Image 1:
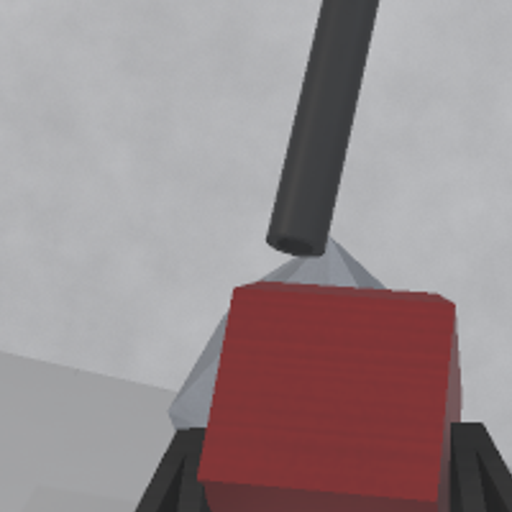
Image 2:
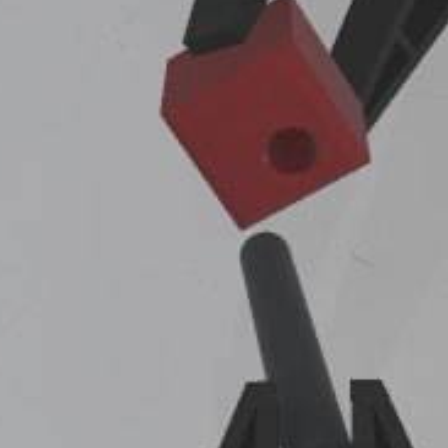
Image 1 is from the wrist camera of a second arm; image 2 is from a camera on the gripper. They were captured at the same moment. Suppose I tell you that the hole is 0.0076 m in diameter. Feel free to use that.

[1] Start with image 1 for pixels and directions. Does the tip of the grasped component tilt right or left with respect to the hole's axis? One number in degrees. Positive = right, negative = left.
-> -3
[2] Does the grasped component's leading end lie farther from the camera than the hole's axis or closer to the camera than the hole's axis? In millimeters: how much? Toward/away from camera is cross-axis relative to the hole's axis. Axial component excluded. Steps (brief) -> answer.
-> Image 1: tip at (295, 246), hole at (325, 314)
Image 2: tip at (265, 256), hole at (292, 152)
Let g be the gap along the axis, d the offset away from image 1's camera, and s the offset to the right in image 1
s ≈ -4.5 mm
In image 1 it looks 7.1 mm out along the axis: 0.9 g - 0.44 d - 0.01 s = 7.1
In image 2 it looks -4.5 mm across the axis (right is positive): -0.78 d - 0.62 s = -4.5
Solving: g = 12.4 mm, d = 9.3 mm
Final answer: 9.3 mm farther
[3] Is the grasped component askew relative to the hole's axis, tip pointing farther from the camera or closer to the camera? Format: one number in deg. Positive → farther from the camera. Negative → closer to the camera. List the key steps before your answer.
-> Tip at (295, 246)
30 mm back along its center line: (346, 22)
If it were straight, that would be at (329, 41)
The difference has a component of 24.9 px closer to the camera
At about 4.76 px/mm, that's 24.9 / 4.76 = 5.2 mm
Its tail end leans asin(5.2 / 30) = 10° that way, so its tip points farther from the camera
Final answer: 10
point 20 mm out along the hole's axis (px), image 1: (349, 156)
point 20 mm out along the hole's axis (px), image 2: (295, 221)
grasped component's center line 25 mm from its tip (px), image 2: (285, 332)
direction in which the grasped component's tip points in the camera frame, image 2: [-0.10, -0.20, 0.97]
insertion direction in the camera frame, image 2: [-0.01, -0.35, 0.94]
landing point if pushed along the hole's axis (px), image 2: (264, 211)
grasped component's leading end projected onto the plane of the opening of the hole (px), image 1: (278, 344)
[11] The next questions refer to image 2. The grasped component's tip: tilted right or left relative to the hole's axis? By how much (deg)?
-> 6° left
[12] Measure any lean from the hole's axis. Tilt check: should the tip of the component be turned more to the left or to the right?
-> right
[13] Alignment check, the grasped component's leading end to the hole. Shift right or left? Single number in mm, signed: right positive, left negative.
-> 4.3
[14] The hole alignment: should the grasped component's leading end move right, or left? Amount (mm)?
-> 4.3 mm right
